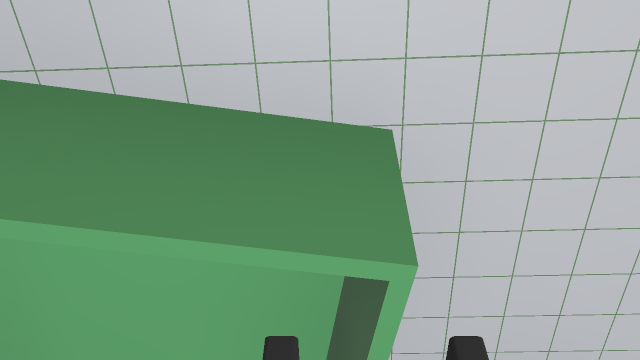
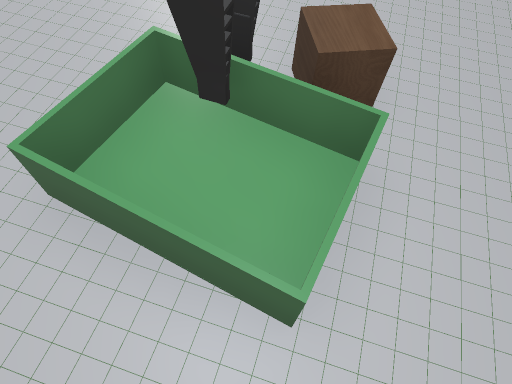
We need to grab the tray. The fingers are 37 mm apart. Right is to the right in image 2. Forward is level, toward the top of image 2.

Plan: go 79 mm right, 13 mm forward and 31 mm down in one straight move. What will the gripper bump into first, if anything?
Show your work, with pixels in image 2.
Path of the gripper's tip: (226, 77) to (326, 101)
Height above the table: 23 mm to -9 mm
After 16 mm, a finger hits the tray at (252, 66).
Answer: The tray
